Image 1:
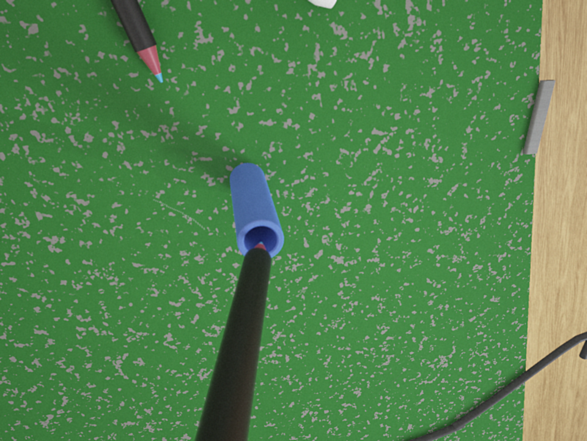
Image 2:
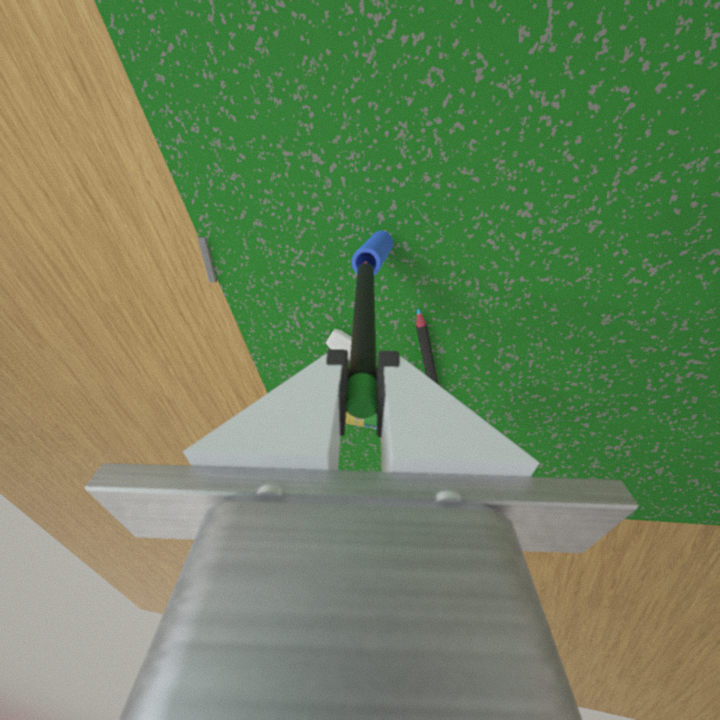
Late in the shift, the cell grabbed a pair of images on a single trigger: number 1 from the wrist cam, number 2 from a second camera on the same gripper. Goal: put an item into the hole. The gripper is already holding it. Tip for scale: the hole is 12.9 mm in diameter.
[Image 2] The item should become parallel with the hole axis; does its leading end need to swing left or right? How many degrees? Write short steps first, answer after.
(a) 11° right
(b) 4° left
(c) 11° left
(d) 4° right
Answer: Leading end at (365, 262)
50 mm back along its center line: (364, 300)
If it were straight, that would be at (345, 288)
The difference has a component of 18.7 px right
At about 2.04 px/mm, that's 18.7 / 2.04 = 9.2 mm
Its tail end leans asin(9.2 / 50) = 11° that way, so its leading end points left
Answer: a
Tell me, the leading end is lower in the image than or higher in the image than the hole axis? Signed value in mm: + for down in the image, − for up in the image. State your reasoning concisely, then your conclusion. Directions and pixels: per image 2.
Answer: Leading end at (365, 262), hole at (366, 263)
Gap along the axis ≈ 0.3 mm
Pushed straight in, it lands at (365, 262)
Its miss has a component of 1.1 px up in the image
Scale that way ≈ 1.66 px/mm
Offset = 1.1 / 1.66 = 0.7 mm
Answer: -0.7
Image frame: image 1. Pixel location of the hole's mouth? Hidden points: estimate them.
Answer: (260, 241)
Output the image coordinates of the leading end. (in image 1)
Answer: (261, 243)
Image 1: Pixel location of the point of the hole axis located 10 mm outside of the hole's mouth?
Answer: (263, 254)
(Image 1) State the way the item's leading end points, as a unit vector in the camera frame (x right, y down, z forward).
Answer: [0.00, -0.37, 0.93]
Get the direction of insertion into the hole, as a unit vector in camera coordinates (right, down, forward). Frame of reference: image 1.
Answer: [-0.19, -0.45, 0.87]
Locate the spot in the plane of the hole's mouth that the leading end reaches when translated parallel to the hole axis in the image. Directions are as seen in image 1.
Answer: (261, 242)
